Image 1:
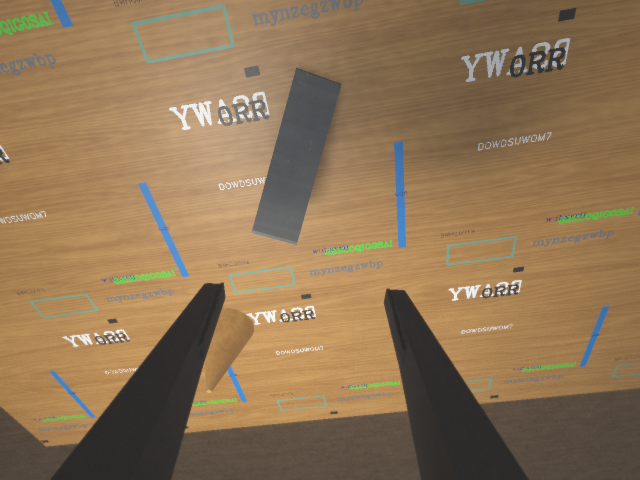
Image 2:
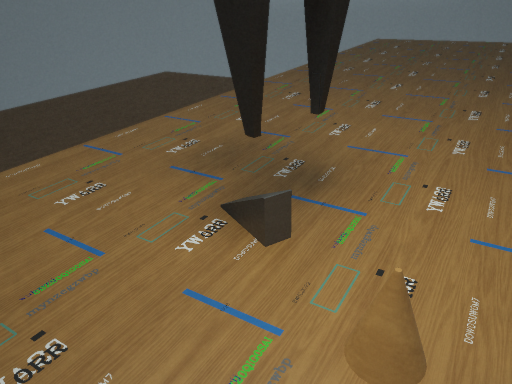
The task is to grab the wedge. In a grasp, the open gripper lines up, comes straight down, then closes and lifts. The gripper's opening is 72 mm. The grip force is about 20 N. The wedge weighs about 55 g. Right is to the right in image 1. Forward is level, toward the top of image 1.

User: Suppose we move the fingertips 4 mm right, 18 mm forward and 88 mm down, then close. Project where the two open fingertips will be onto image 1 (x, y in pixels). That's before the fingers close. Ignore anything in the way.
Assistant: (258, 176) and (371, 181)

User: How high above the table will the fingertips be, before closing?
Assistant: 14 mm

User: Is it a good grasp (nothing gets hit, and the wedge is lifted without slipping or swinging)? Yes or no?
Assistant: Yes
